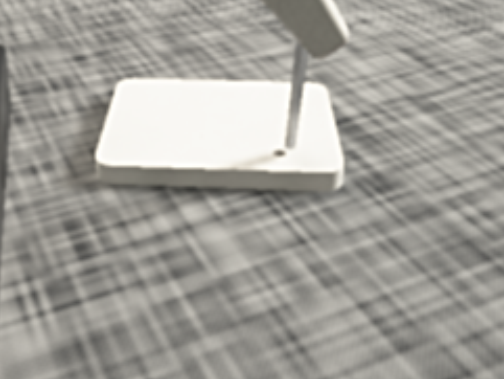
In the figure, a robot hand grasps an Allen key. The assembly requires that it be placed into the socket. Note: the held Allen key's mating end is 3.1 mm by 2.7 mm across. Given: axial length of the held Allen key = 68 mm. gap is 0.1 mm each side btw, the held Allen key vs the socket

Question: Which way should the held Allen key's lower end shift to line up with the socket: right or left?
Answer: left
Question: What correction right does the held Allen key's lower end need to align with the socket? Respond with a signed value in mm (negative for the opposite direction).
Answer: -2.2
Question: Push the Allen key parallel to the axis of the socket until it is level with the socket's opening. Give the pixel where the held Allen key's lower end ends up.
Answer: [289, 153]
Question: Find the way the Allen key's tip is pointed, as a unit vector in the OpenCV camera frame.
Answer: [0.04, 0.69, 0.72]
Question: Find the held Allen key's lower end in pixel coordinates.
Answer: [290, 145]
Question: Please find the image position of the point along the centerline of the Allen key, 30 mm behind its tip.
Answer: [301, 53]
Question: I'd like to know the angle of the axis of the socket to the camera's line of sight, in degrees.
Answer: 57 degrees
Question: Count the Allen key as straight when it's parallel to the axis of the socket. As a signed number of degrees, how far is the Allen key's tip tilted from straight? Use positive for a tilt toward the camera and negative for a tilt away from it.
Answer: -21°
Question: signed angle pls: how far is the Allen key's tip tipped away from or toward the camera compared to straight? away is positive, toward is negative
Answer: +21°
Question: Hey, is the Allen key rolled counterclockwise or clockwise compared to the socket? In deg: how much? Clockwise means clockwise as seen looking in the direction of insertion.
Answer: Unclear from this view: probably between 34 degrees clockwise and 31 degrees counterclockwise. I'd look again from closer, or from another side.
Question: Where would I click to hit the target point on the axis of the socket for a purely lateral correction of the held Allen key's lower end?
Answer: [279, 144]
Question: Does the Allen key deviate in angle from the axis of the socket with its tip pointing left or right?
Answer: left
